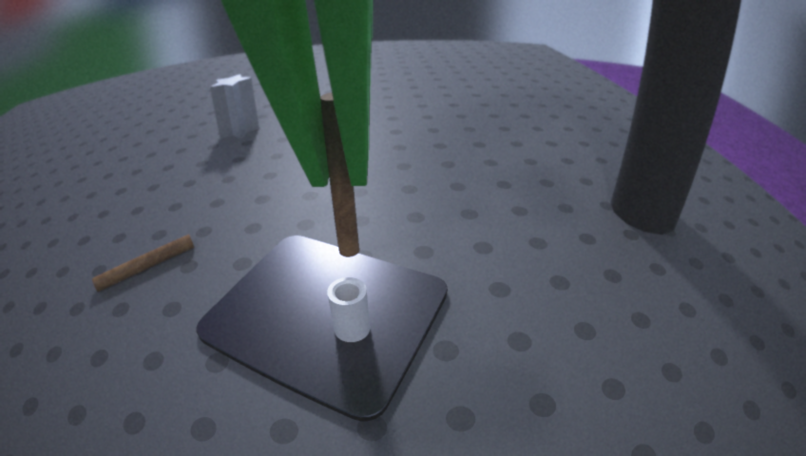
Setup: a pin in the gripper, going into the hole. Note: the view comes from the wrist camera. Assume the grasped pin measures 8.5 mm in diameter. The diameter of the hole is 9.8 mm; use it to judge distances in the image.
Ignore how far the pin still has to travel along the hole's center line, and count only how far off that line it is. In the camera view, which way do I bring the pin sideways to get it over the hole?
To the left
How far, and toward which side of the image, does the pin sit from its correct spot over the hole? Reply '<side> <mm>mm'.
right 2.8mm
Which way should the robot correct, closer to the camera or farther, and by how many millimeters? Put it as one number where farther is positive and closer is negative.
-15.5 mm
